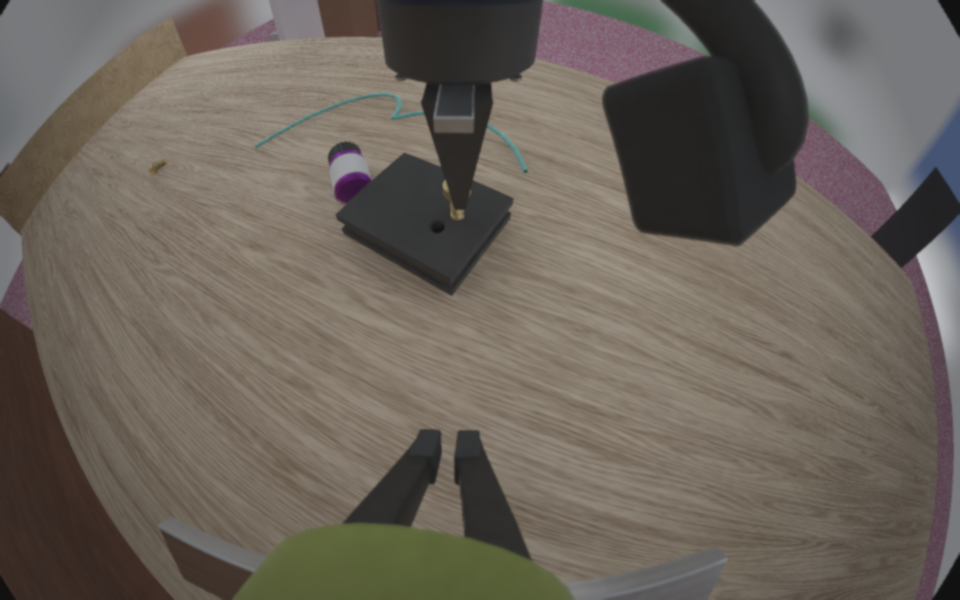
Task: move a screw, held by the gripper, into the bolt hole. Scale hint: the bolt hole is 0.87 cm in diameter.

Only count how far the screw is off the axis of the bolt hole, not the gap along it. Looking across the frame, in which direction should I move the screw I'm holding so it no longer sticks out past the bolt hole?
To the left.

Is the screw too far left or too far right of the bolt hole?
right

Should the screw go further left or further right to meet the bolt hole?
left

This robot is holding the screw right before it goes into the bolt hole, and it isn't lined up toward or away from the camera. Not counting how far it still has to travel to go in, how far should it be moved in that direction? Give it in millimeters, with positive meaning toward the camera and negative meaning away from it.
+7.4 mm
